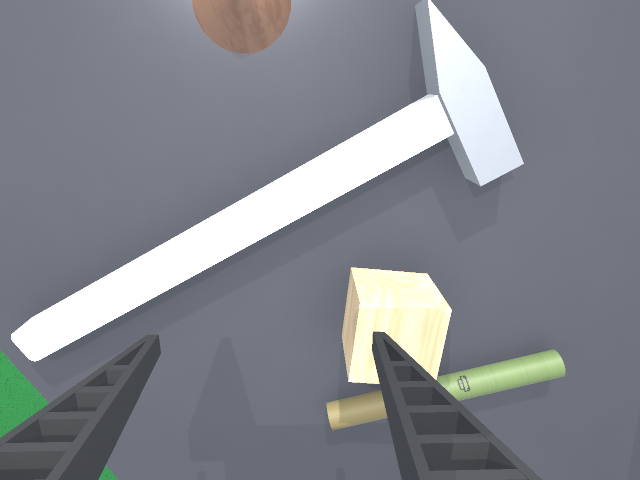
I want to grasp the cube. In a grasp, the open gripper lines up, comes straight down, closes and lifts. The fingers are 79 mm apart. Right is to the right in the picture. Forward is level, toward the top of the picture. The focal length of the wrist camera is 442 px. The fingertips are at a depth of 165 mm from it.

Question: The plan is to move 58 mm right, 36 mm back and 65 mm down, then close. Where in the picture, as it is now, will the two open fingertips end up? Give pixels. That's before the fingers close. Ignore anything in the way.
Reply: (313, 335) and (459, 333)

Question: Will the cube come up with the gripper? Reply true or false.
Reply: true

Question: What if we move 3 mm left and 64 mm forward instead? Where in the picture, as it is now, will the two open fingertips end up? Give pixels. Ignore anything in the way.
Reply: (127, 171) and (369, 171)

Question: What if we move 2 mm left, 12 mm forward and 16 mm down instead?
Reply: (164, 296) and (363, 294)

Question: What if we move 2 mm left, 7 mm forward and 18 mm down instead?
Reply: (166, 305) and (361, 303)
